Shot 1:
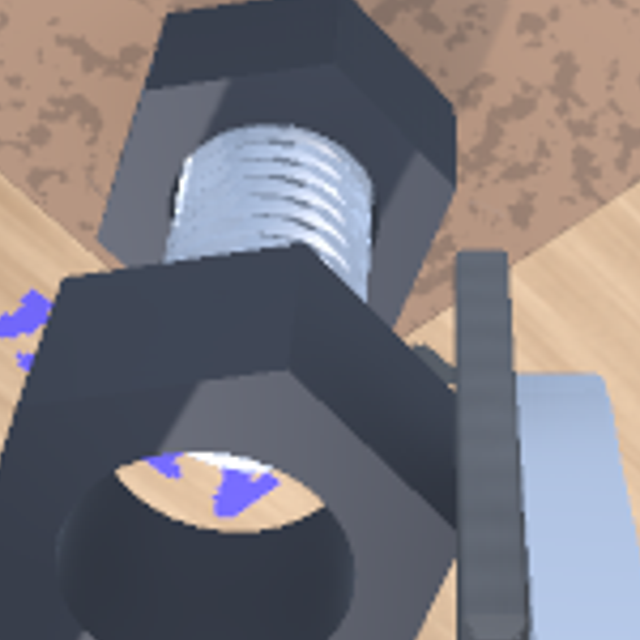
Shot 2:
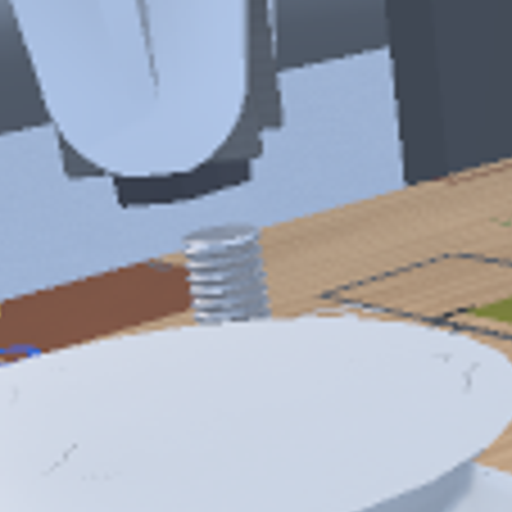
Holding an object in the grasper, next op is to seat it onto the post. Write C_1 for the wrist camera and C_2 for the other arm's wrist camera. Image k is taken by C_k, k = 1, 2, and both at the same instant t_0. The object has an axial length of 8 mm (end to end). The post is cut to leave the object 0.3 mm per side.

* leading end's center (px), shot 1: (230, 426)
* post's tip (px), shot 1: (249, 392)
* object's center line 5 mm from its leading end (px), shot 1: (216, 508)
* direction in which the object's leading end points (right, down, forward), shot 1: [0.01, -0.47, 0.88]
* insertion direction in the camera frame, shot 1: [0.01, -0.53, 0.85]
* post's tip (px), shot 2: (219, 233)
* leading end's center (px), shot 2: (187, 187)
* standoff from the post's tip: 6 mm
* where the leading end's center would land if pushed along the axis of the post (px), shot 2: (195, 236)
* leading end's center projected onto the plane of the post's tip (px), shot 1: (244, 335)
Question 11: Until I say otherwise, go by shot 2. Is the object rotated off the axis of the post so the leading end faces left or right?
right
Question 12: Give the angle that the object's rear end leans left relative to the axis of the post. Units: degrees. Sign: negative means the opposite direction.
4
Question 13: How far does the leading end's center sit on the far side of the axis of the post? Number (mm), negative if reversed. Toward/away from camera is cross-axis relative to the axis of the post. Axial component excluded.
1
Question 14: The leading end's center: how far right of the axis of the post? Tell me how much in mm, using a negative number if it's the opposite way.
-3
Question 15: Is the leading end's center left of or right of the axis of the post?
left
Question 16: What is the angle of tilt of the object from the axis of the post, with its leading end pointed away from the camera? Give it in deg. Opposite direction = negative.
-1
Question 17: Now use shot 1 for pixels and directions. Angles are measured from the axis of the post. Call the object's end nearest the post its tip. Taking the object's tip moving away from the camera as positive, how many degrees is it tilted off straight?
4°
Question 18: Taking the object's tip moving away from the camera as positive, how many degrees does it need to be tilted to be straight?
-4°
